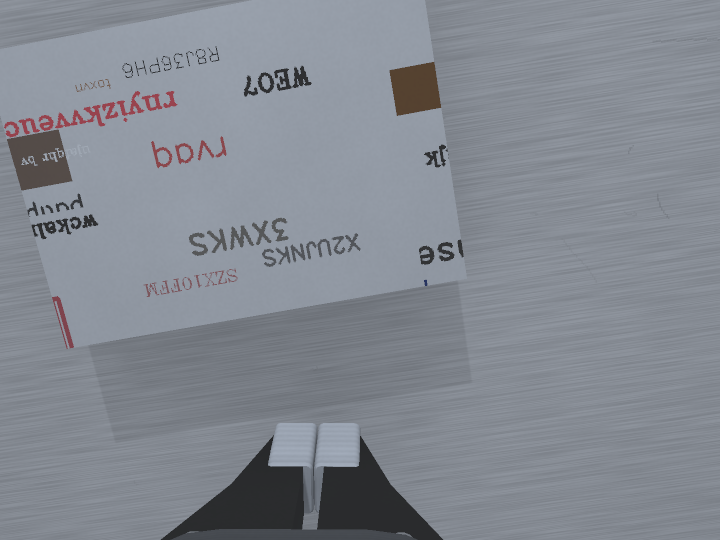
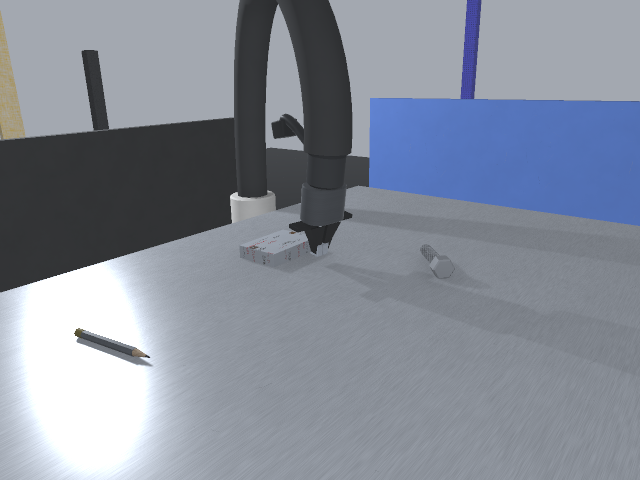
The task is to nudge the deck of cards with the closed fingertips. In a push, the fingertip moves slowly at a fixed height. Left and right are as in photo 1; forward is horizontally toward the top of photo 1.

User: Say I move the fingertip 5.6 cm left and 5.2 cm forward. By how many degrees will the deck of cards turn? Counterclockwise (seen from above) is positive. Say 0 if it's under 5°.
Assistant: -31

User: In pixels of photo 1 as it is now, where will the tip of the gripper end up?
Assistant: (71, 236)
